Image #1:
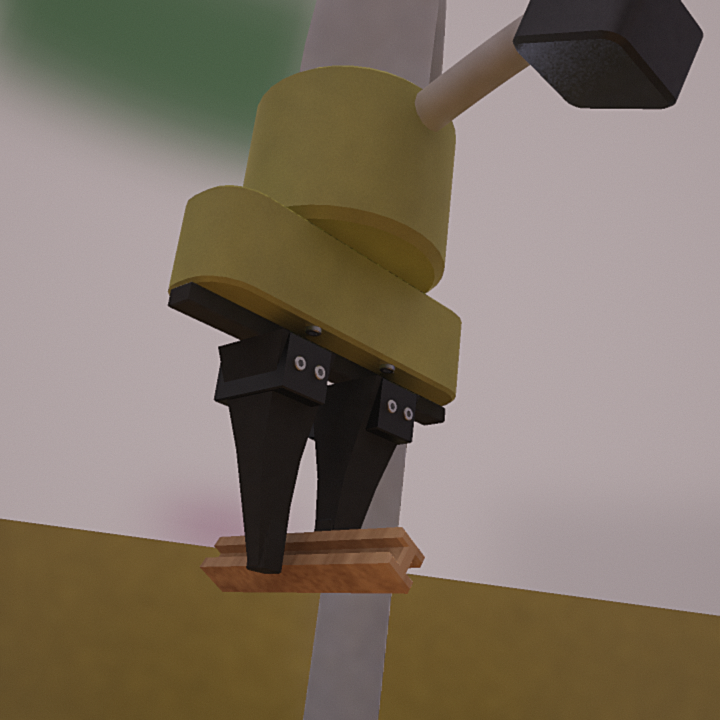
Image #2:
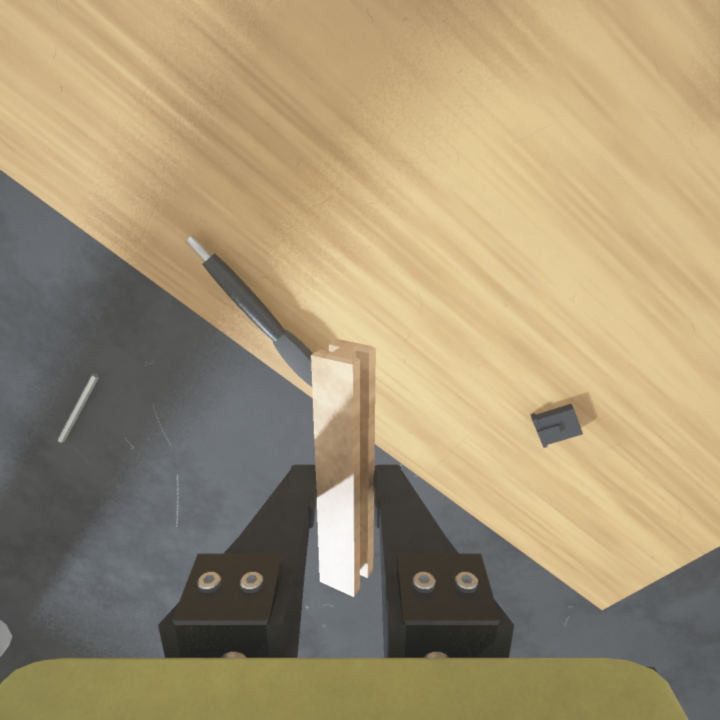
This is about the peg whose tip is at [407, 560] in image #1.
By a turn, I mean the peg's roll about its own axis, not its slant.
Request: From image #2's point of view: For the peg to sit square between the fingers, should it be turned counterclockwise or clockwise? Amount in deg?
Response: Counterclockwise, 29°

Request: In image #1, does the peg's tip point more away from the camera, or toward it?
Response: Toward

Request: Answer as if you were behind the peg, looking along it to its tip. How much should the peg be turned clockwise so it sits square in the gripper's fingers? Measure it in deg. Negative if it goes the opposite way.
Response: 29

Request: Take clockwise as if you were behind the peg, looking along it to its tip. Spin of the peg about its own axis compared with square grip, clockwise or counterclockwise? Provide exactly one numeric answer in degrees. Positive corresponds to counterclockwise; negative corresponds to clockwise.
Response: 29
